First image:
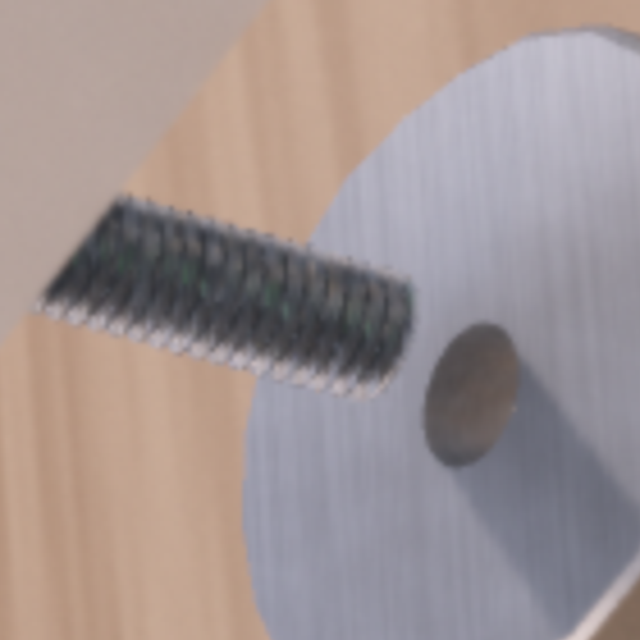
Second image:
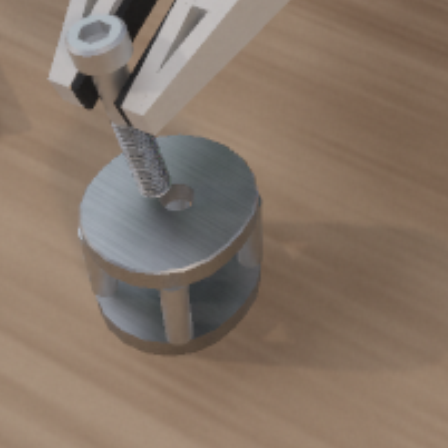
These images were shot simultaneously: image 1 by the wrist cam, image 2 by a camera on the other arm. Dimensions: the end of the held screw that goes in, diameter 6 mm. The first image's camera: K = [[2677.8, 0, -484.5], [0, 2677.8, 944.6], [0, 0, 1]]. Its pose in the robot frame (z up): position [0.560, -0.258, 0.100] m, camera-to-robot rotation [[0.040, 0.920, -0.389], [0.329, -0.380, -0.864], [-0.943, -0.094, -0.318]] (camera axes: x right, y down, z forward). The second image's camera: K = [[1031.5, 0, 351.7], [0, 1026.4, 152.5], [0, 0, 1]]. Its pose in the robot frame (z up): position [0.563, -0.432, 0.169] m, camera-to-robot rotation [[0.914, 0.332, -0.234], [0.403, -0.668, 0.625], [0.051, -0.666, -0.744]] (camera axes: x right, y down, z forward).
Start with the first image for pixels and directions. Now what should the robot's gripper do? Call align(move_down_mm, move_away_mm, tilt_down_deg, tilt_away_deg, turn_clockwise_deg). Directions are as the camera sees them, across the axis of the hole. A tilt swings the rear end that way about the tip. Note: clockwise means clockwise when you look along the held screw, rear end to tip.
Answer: align(1.6, -3.2, 4, -8, 0)
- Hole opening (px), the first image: [469, 395]
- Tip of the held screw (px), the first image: [384, 339]
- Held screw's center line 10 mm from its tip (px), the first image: [176, 281]
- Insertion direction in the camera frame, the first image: [0.94, 0.09, 0.32]
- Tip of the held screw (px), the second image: [155, 185]
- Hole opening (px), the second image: [177, 197]
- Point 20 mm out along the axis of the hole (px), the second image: [167, 119]
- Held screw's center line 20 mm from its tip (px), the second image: [123, 106]
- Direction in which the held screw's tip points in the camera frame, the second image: [0.11, 0.66, 0.74]
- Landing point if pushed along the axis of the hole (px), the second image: [156, 195]
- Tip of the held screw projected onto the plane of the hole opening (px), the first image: [436, 349]
